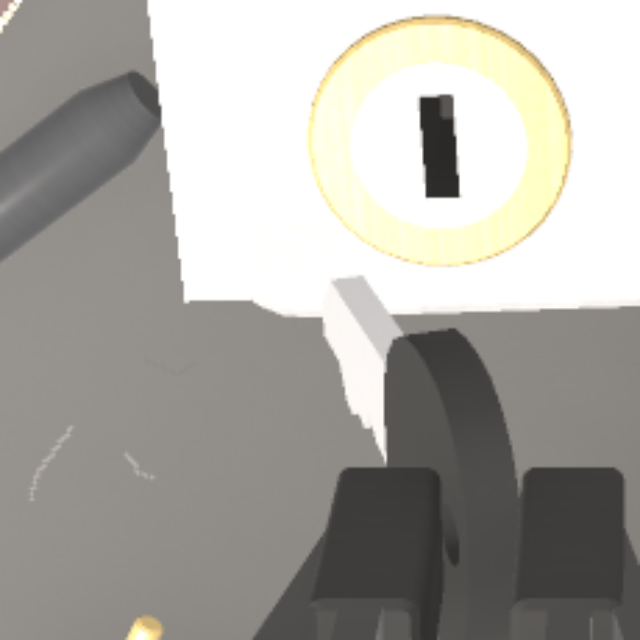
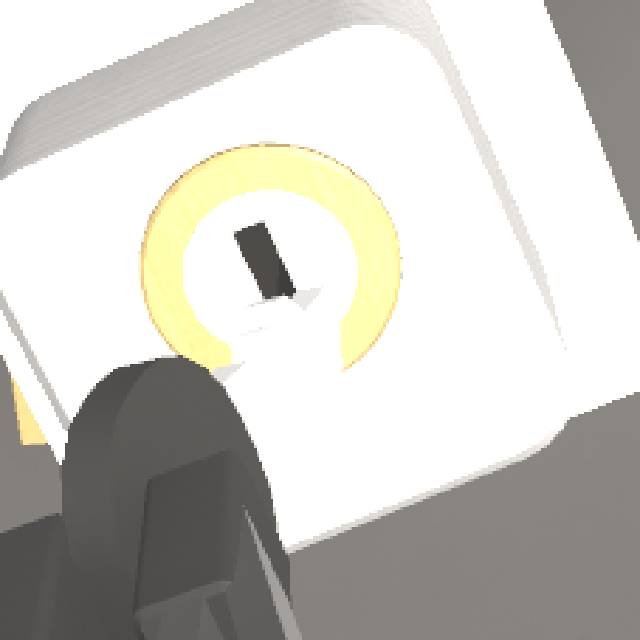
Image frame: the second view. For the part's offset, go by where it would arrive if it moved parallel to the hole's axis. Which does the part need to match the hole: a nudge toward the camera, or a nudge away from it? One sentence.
It needs a nudge away from the camera.
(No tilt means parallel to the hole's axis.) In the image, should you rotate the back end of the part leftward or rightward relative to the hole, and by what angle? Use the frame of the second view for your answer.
Rightward, 17.9°
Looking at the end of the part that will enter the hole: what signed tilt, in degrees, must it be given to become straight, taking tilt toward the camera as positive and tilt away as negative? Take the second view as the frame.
-8.8°
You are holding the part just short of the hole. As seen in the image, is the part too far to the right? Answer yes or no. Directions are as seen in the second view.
Yes
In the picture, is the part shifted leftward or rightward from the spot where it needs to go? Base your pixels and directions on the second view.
It's shifted rightward.
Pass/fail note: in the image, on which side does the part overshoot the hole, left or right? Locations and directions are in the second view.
Right
